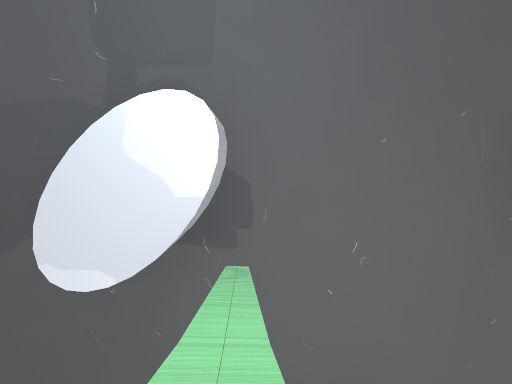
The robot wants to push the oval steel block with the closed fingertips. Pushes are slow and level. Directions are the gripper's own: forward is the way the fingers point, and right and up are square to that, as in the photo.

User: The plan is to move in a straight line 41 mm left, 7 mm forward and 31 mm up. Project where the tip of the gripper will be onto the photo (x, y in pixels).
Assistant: (156, 208)

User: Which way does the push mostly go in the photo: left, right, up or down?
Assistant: left

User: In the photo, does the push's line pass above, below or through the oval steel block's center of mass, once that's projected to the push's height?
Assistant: Through it

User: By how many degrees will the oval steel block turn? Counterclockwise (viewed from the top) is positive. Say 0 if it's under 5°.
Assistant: 0
